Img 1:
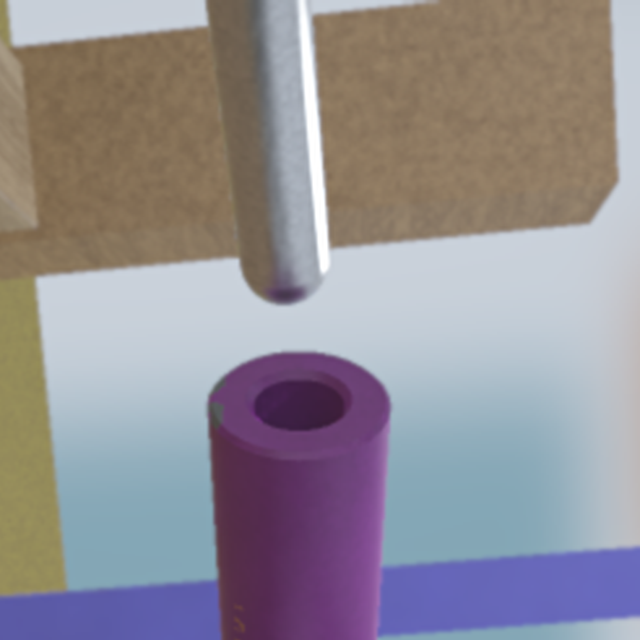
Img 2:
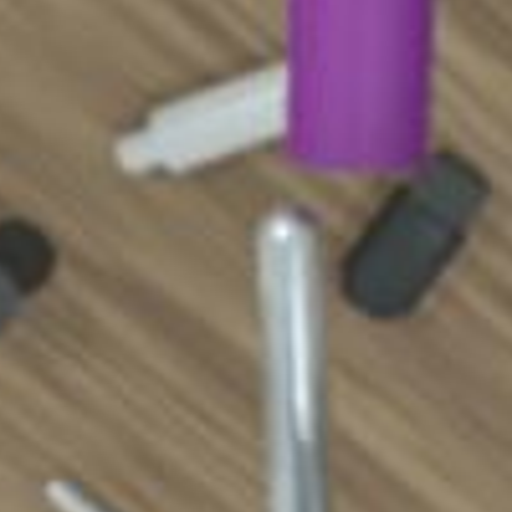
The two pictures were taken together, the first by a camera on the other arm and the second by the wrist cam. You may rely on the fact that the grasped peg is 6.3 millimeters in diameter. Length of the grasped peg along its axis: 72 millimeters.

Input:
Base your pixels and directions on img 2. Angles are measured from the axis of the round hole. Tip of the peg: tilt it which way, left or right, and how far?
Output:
3.6° to the right

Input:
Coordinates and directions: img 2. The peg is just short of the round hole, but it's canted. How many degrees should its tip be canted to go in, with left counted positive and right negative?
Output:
-3.6°

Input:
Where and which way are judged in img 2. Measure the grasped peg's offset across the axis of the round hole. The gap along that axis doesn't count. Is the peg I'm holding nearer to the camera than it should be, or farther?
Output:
It's farther than it should be.

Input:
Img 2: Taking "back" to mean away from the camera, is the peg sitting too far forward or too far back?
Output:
too far back

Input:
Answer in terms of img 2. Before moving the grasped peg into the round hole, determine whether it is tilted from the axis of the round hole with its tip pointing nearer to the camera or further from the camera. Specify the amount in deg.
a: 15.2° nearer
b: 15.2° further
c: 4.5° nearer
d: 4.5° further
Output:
c

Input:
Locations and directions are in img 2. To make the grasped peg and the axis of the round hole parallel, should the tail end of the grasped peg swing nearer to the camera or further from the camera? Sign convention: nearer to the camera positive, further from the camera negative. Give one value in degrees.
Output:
4.5

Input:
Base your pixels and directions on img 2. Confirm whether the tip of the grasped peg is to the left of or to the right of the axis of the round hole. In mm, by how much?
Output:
5.8 mm left

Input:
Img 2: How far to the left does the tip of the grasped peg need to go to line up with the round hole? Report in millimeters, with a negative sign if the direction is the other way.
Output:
-5.8
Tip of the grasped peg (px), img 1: (288, 297)
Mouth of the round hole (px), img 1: (299, 399)
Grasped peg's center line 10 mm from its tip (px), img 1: (274, 163)
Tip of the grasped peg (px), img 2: (290, 204)
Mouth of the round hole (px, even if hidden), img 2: (356, 160)
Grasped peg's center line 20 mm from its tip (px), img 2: (298, 410)
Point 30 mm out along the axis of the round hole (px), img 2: (345, 479)
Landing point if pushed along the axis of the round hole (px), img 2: (291, 155)
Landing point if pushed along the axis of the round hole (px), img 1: (288, 352)

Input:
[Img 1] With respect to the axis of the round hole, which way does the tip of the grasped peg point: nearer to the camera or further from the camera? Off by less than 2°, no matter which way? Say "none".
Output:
Further
